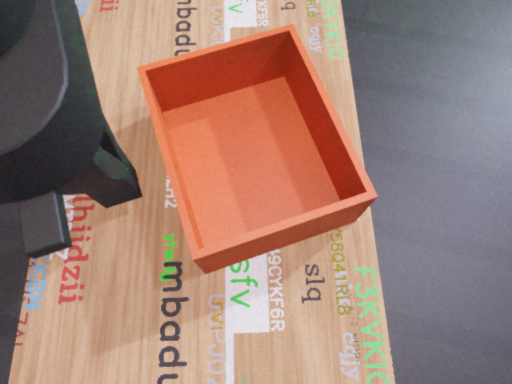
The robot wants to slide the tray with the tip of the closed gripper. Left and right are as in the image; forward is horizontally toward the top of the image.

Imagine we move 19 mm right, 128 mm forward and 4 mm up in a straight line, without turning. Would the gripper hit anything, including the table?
Yes.
